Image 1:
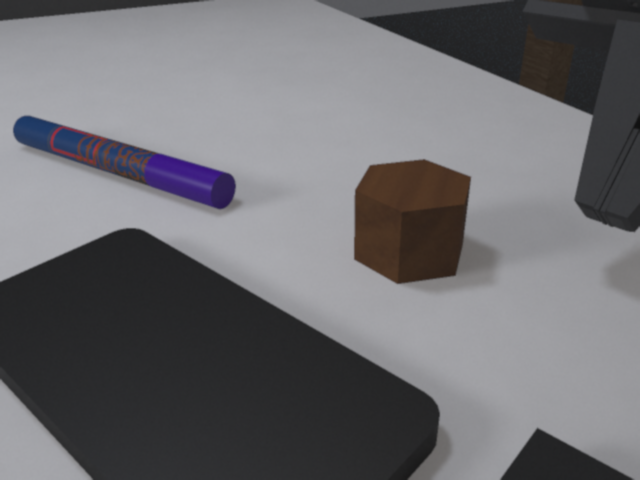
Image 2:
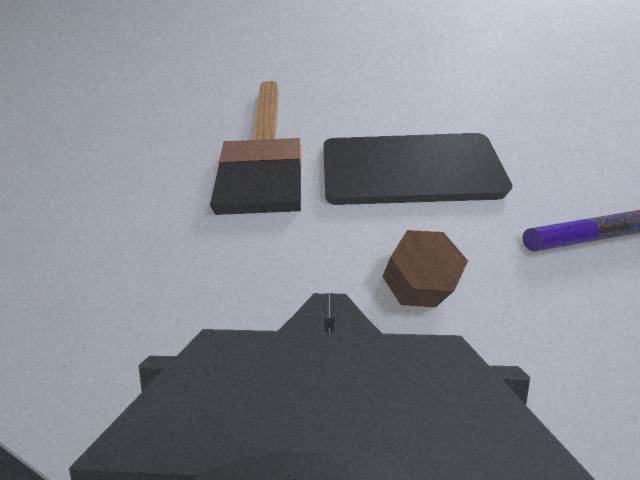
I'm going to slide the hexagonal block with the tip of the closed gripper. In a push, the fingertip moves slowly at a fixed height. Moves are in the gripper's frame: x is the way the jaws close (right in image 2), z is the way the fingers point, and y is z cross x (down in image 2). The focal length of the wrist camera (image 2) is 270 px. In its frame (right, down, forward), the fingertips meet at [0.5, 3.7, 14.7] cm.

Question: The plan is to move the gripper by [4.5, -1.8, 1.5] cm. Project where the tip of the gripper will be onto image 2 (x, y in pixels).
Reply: [407, 269]

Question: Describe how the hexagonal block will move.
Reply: It slides along with almost no turn.

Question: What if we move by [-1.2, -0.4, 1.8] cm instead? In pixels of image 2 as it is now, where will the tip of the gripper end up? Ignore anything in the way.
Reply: [309, 288]

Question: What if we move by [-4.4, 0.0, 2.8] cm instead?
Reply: [261, 288]

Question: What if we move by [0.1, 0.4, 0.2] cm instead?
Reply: [330, 312]

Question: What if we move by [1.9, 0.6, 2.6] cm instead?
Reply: [359, 300]

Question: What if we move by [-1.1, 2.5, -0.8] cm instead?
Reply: [308, 357]
